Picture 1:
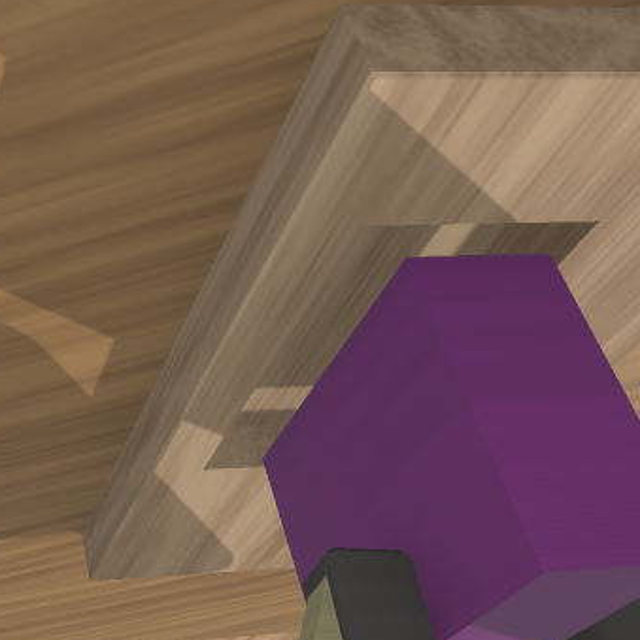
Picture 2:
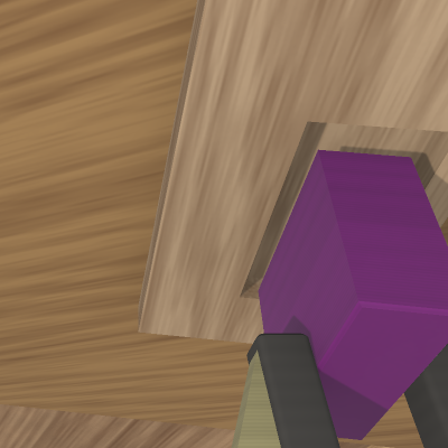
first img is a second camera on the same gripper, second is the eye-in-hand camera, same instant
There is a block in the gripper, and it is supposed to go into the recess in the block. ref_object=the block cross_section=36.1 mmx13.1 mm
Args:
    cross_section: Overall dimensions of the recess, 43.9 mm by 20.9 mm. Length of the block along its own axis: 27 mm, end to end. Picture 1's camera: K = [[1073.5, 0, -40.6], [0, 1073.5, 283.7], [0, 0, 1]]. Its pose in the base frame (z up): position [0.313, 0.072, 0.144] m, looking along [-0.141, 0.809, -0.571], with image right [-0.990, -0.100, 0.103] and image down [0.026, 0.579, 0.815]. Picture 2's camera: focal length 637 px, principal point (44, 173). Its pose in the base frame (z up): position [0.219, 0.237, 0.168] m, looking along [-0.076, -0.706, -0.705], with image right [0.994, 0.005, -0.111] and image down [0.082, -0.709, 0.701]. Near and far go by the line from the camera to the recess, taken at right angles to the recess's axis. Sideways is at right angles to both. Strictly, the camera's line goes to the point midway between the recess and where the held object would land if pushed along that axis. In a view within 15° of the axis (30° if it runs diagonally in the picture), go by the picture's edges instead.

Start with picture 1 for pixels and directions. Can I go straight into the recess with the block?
Yes. It's lined up and straight, so slide it straight in.
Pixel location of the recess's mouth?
(370, 365)
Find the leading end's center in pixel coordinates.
(385, 365)
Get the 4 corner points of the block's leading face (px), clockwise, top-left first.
(406, 256), (539, 252), (370, 446), (266, 452)
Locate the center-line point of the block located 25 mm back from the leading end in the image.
(487, 621)
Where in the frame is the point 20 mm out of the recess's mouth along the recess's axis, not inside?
(444, 563)
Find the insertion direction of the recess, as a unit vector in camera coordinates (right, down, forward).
[-0.10, -0.81, 0.57]
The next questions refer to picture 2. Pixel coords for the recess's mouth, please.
(332, 227)
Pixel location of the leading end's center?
(324, 230)
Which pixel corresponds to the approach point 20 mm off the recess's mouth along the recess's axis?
(361, 333)
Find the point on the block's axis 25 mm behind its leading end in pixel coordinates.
(358, 368)
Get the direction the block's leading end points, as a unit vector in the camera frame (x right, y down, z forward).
[0.12, -0.71, 0.70]
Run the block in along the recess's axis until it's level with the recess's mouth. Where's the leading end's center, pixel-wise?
(323, 228)
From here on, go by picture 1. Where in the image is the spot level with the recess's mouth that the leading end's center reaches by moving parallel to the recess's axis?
(384, 362)
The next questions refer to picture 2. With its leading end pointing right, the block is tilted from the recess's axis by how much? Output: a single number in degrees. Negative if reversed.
1
